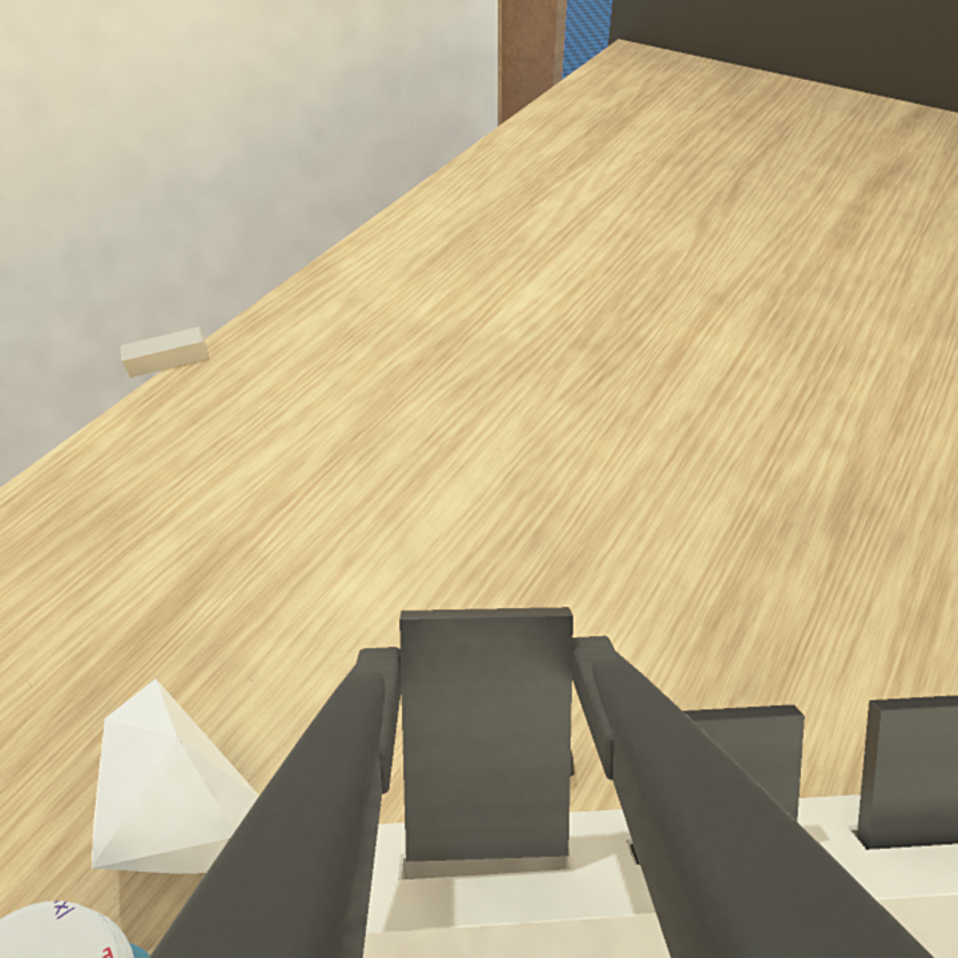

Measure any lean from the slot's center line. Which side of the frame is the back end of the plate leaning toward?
Right
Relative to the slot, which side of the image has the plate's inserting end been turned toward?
Left
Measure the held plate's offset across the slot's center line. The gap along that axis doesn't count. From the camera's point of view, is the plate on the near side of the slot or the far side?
The near side.
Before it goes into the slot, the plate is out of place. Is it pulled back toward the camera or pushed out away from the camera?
Pulled back
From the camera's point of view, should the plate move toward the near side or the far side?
Toward the far side.
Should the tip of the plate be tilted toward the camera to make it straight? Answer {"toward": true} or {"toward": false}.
{"toward": false}
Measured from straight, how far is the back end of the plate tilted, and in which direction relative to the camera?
2.1°, away from the camera
